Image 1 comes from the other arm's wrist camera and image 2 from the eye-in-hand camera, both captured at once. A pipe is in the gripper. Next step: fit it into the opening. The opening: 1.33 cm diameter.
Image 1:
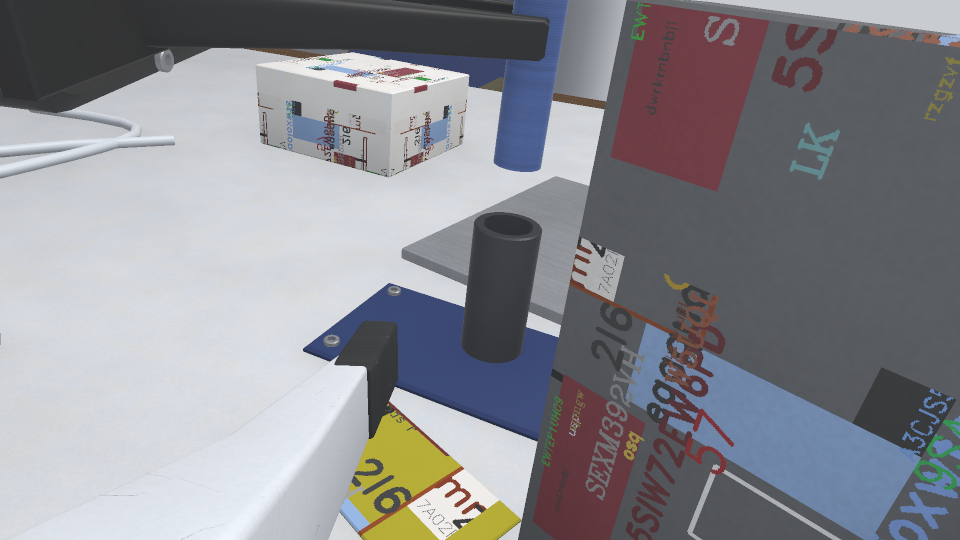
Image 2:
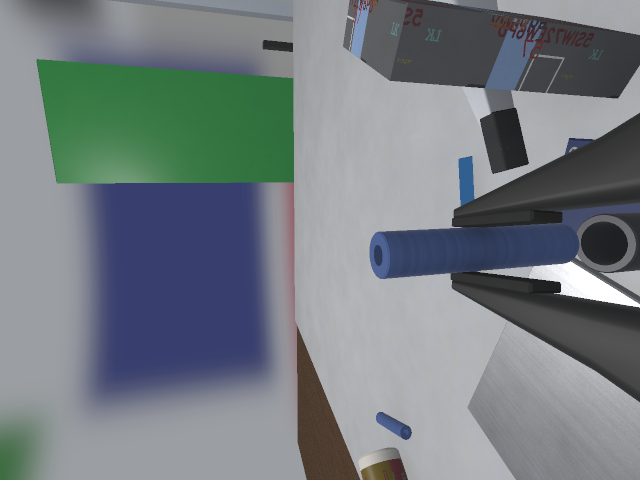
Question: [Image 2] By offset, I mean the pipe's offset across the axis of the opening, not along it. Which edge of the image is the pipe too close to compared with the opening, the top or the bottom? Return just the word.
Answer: top

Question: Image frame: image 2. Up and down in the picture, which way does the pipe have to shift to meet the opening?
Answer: Down

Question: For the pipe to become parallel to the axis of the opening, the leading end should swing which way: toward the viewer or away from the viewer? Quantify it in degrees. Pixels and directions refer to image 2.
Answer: 0°

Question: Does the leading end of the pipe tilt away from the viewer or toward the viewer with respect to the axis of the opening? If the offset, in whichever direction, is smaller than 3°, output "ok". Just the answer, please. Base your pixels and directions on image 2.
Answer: ok
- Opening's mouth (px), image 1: [508, 224]
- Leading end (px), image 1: [517, 164]
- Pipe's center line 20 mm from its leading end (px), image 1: [529, 80]
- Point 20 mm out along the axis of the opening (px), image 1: [518, 149]
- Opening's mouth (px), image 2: [602, 243]
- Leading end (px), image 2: [559, 243]
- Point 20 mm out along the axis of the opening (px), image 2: [550, 246]
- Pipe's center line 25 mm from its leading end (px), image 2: [485, 248]
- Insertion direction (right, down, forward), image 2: [0.97, -0.05, 0.25]
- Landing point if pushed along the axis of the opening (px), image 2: [602, 240]
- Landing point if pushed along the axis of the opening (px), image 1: [508, 226]
